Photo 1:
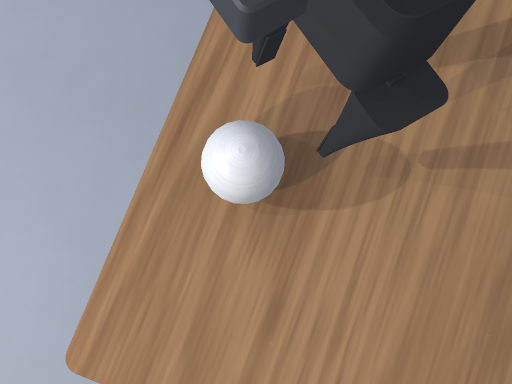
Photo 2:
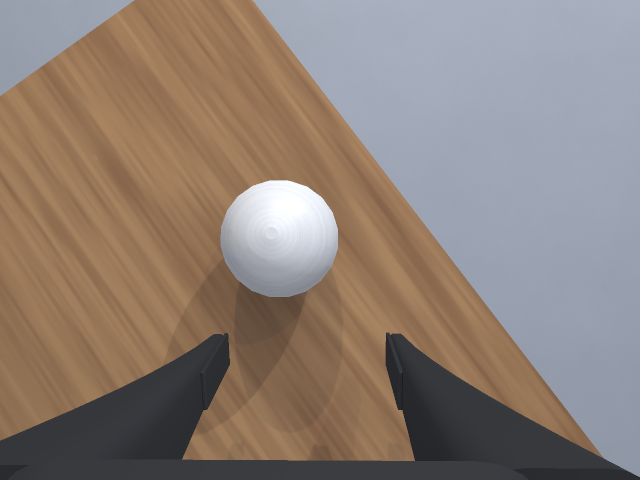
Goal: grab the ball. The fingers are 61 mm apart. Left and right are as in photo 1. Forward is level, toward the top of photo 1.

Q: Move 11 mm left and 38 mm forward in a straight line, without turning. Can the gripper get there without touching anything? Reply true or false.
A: true
